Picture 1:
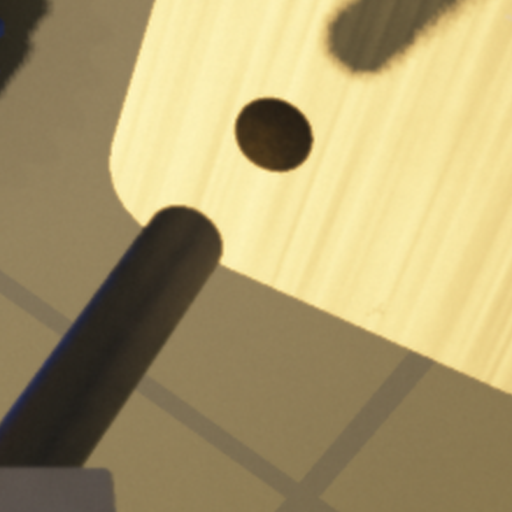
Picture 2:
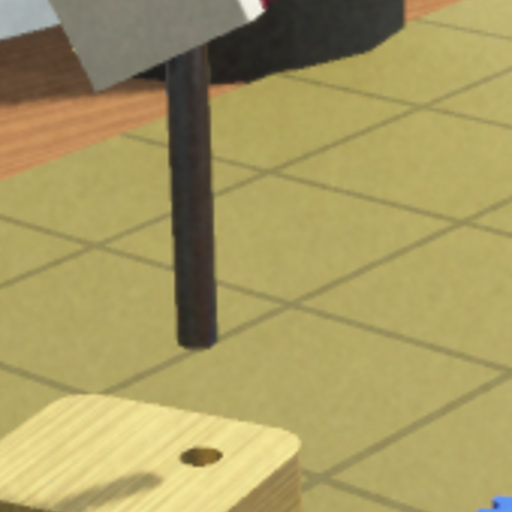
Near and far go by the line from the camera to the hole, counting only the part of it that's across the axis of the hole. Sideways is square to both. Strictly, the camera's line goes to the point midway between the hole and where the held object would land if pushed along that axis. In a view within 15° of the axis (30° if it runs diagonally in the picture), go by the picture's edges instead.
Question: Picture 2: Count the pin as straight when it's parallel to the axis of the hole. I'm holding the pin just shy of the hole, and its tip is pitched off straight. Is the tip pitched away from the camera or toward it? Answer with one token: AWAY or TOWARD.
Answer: TOWARD

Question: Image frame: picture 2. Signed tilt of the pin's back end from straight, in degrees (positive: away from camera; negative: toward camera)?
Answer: +3°

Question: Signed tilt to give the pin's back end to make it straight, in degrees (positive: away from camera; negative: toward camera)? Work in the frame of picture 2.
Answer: -3°
